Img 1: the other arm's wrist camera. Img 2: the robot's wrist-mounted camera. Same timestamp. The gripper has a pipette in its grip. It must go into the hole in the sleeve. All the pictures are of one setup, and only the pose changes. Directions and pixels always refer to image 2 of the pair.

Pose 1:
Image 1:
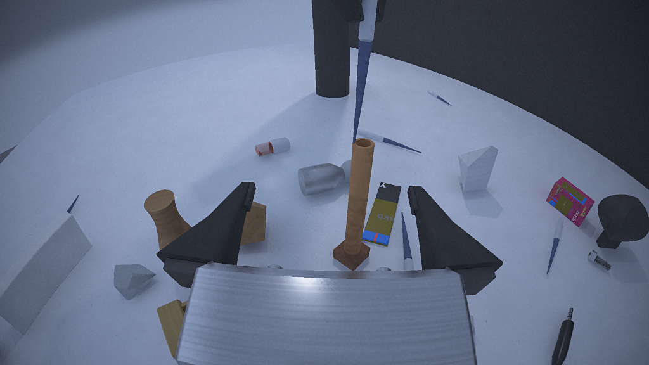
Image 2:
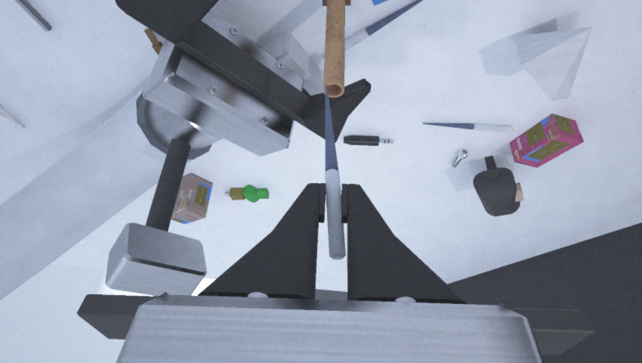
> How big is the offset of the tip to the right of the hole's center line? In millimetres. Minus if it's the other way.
-4
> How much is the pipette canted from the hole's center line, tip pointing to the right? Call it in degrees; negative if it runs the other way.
-5
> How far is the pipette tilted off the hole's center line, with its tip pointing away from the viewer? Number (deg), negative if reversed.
0
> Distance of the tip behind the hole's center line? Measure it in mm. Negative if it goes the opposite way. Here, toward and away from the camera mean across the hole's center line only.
-3

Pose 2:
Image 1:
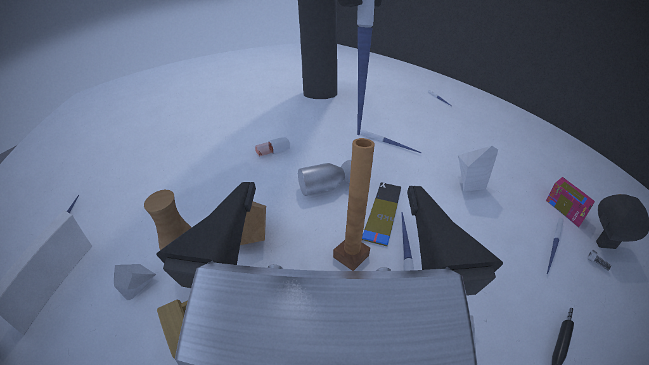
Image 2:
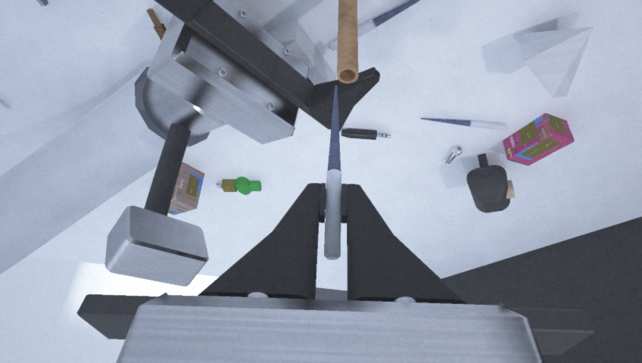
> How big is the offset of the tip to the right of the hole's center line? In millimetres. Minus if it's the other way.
-5
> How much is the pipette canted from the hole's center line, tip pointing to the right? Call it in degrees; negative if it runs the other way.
0
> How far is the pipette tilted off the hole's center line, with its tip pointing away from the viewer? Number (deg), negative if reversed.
0
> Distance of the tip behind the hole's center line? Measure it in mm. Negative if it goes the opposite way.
0

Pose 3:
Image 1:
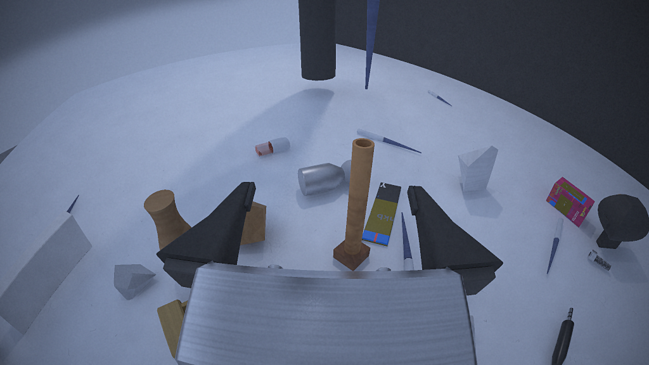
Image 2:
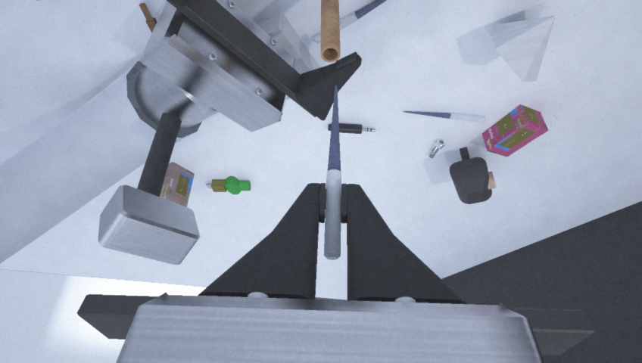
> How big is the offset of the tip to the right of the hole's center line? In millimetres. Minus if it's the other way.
2
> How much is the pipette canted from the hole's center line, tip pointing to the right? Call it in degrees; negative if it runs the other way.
2
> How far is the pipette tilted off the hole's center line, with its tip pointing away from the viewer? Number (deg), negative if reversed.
-3
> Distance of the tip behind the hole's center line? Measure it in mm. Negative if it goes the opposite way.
-2

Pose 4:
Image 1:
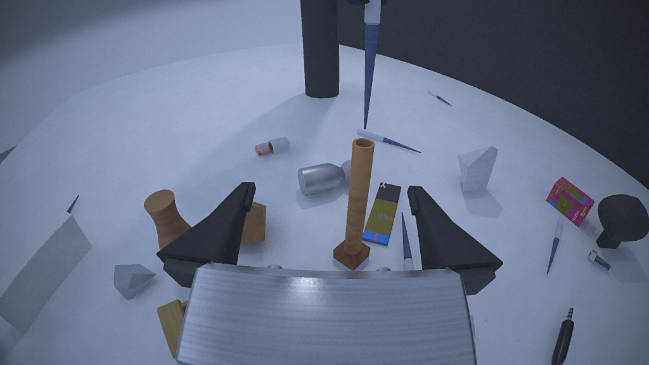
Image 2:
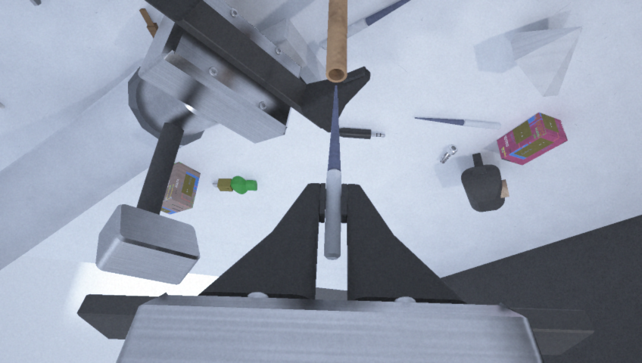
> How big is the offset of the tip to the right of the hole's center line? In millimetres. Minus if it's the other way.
0
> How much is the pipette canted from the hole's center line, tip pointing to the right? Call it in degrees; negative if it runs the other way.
0
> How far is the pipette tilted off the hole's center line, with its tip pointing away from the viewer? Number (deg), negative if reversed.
0
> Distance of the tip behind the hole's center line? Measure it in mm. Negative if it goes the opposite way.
0
